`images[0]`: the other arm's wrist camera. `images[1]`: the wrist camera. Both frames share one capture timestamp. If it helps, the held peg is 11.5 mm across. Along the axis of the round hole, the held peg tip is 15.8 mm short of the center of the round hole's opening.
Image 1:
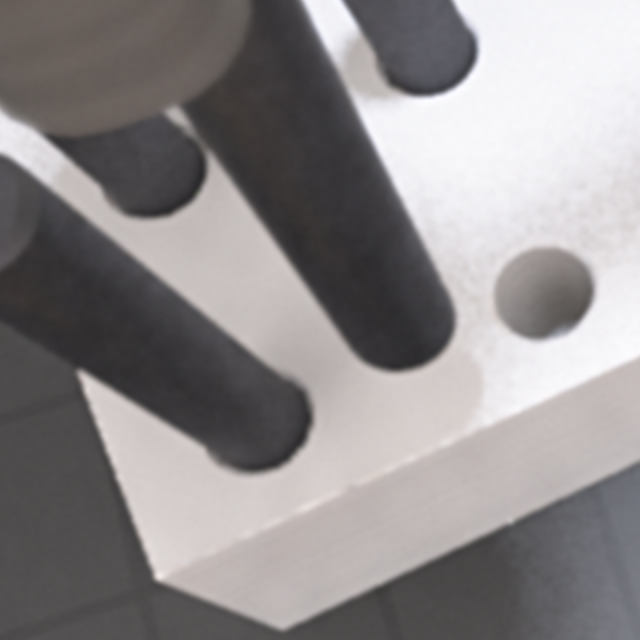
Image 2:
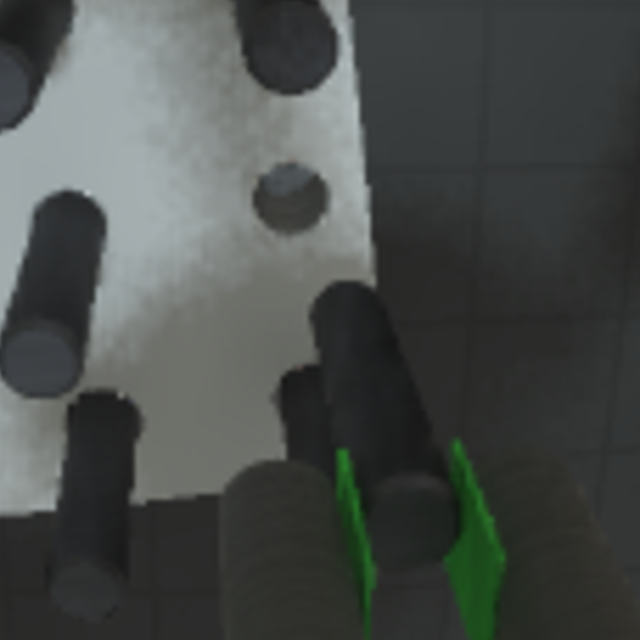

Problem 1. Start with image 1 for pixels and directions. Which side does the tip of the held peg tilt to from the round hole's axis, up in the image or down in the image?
down
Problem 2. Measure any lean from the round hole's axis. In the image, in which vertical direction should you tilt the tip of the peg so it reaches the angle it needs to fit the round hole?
Up
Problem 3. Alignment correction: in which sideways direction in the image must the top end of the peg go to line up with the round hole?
Left
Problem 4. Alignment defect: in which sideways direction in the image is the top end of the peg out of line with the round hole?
Right
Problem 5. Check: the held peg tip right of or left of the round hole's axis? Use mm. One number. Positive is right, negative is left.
-9.6
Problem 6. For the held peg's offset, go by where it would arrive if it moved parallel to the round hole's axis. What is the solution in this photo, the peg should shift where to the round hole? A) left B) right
B
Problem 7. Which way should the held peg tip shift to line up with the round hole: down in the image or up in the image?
up
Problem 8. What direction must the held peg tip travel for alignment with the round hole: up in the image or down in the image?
up
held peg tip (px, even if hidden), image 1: (403, 326)
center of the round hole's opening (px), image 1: (542, 290)
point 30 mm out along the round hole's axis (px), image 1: (459, 154)
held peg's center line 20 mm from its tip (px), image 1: (341, 223)
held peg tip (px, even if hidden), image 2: (347, 313)
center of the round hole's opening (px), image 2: (290, 200)
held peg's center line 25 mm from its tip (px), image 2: (364, 371)
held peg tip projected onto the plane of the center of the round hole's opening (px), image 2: (335, 274)
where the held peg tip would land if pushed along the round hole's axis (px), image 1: (453, 382)
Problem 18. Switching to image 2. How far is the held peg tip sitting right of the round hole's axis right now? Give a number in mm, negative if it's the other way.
3.8
